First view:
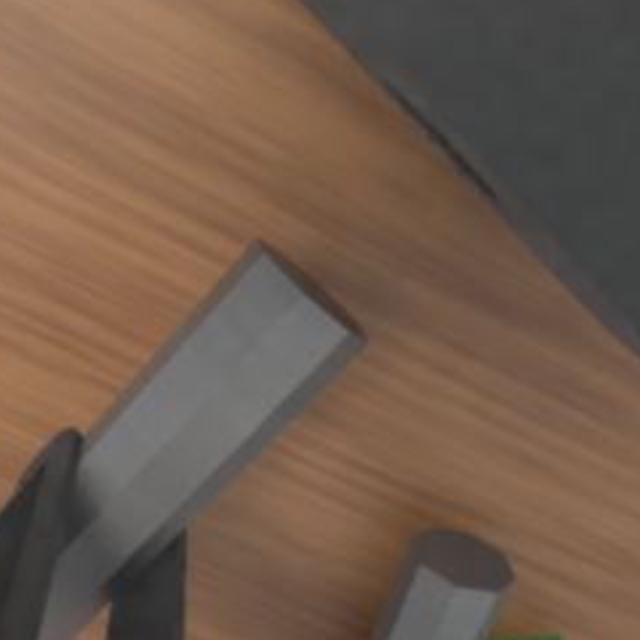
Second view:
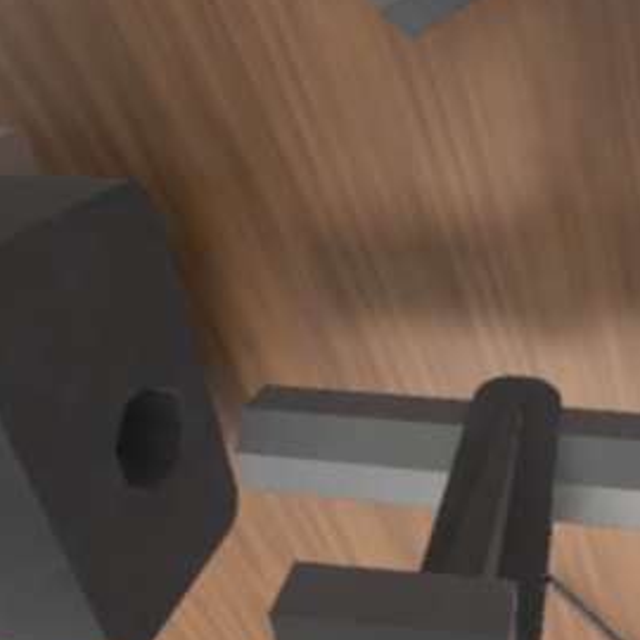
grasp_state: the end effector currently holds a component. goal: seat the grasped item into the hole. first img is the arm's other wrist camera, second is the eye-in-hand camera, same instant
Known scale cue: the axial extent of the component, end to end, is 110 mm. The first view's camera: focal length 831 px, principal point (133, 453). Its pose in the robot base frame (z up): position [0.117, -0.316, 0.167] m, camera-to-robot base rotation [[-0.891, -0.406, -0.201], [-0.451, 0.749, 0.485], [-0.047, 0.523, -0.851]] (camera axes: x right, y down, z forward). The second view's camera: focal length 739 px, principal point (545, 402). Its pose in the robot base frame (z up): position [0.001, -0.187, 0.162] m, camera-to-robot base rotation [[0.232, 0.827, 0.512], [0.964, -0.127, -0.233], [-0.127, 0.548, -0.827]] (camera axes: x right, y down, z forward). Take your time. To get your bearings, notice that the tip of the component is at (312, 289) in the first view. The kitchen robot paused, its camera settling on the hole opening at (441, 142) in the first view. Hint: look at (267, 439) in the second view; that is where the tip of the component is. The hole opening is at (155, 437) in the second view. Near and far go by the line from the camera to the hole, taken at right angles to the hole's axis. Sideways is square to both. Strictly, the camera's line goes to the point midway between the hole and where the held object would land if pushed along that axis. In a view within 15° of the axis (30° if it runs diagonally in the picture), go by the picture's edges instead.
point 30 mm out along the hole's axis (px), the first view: (287, 292)
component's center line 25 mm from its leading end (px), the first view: (208, 401)
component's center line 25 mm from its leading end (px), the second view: (375, 448)
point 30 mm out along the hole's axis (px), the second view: (283, 448)
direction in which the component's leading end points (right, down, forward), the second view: [-0.98, -0.07, 0.17]
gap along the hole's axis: 27.0 mm
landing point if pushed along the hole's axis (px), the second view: (151, 428)
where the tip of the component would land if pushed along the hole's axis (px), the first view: (453, 155)

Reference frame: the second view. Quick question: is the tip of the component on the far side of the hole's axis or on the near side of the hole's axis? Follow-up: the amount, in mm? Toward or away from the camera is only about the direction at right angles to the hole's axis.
near side, 1.8 mm

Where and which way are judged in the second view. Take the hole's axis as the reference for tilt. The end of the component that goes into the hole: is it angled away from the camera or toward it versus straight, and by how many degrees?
Away from the camera, 4°

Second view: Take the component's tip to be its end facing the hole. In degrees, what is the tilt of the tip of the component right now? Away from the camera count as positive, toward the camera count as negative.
+4°

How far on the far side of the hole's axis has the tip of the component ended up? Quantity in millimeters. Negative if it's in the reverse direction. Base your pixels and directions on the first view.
+0.5
